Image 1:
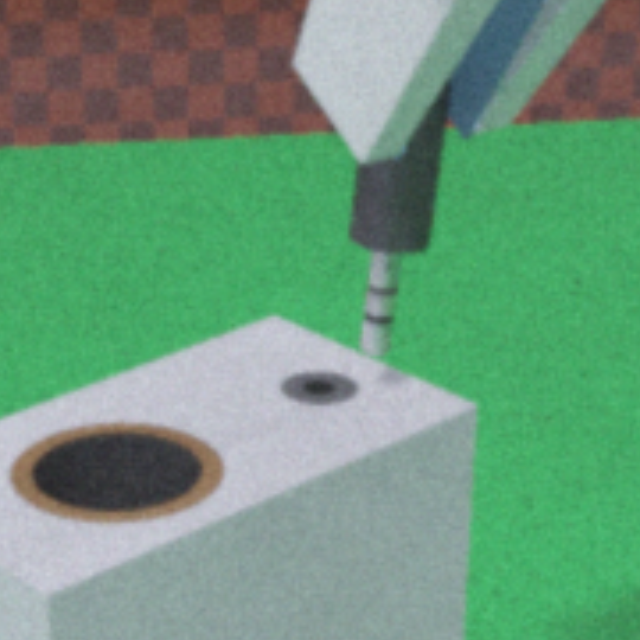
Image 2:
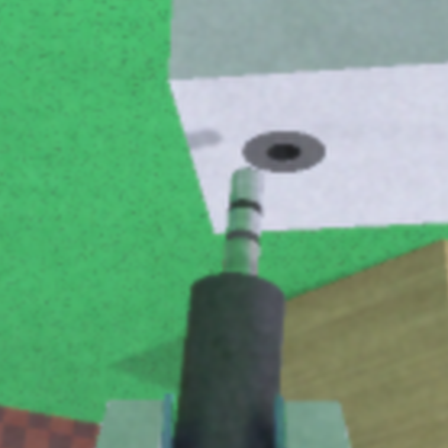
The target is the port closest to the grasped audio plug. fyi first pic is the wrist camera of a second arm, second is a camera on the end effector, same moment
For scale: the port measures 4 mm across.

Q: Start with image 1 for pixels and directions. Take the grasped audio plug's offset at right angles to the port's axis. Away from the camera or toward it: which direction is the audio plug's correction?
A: Away from the camera.
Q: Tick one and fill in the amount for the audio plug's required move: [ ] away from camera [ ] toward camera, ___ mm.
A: Away from camera, 2 mm
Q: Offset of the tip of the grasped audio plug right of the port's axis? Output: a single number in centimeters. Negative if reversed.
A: 0.6
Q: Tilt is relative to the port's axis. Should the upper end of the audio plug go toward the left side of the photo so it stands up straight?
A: Yes
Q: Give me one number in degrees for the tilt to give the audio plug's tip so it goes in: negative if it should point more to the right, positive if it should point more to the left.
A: -5°
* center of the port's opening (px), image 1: (319, 388)
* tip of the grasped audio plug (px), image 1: (374, 351)
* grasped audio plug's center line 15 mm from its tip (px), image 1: (390, 230)
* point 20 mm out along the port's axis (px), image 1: (321, 229)
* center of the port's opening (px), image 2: (283, 152)
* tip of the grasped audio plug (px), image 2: (248, 172)
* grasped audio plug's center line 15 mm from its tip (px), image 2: (236, 304)
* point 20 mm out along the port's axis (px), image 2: (287, 323)
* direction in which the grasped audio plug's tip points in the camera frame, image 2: [0.10, -0.75, 0.66]
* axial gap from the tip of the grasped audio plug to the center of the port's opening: 0.6 cm
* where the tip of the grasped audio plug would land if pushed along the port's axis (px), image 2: (248, 127)
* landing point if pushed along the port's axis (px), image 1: (373, 395)
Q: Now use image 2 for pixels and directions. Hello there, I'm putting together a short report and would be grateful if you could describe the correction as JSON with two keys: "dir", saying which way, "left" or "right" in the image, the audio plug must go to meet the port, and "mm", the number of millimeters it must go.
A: {"dir": "right", "mm": 4}
